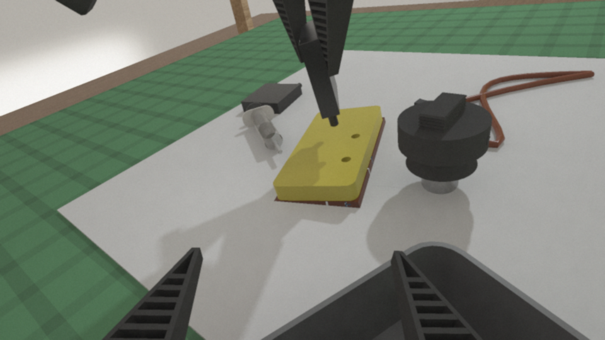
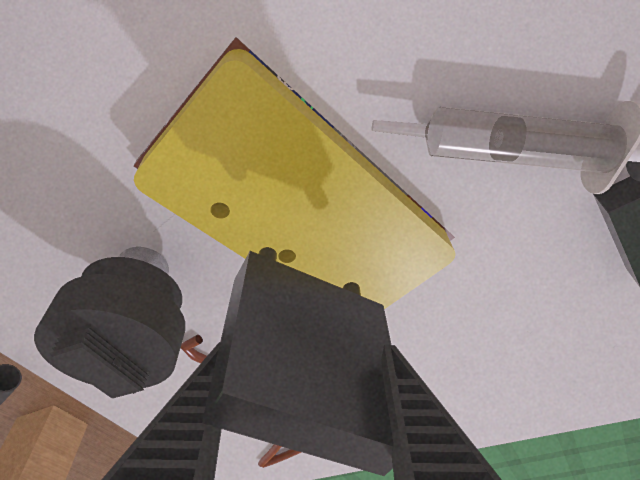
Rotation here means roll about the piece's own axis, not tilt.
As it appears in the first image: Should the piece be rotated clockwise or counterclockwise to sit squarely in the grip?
Counterclockwise
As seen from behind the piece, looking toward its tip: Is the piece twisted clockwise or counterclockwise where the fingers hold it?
Clockwise
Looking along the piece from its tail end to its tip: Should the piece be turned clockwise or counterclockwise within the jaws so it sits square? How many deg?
26° counterclockwise
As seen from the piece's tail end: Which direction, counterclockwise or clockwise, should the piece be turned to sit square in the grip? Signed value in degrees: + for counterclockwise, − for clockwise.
26
